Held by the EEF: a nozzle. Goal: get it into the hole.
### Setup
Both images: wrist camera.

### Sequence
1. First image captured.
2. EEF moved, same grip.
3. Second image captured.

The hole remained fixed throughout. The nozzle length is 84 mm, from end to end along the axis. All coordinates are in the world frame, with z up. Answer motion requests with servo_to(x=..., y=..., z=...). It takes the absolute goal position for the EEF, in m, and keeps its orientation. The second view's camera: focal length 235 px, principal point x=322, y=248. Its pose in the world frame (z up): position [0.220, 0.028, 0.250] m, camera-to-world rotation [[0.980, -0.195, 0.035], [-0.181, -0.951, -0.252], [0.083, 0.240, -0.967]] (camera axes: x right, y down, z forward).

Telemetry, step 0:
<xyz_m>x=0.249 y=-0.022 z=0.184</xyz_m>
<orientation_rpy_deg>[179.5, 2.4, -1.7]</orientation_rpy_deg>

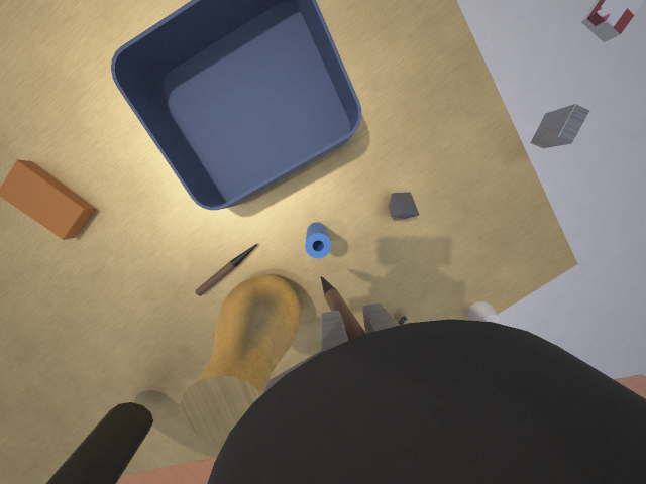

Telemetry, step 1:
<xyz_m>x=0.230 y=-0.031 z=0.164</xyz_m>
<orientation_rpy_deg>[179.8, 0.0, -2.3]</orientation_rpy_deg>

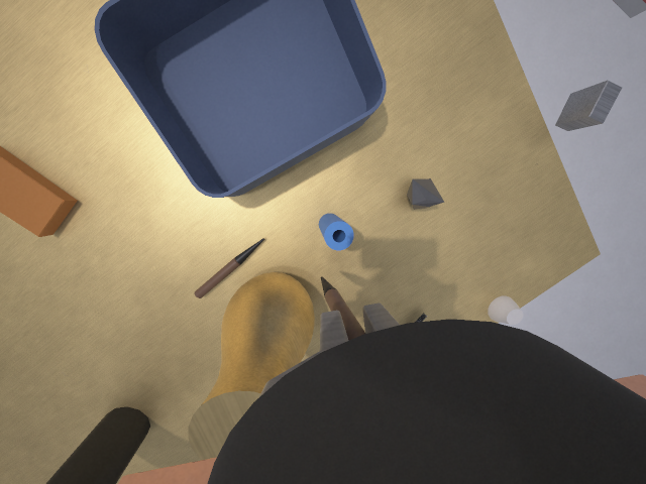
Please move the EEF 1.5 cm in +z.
servo_to(x=0.230, y=-0.031, z=0.179)
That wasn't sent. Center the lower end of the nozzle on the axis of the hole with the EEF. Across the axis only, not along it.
servo_to(x=0.247, y=-0.004, z=0.164)
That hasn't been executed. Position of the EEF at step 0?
x=0.249 y=-0.022 z=0.184
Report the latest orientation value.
[179.8, 0.0, -2.3]
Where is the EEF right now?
x=0.230 y=-0.031 z=0.164
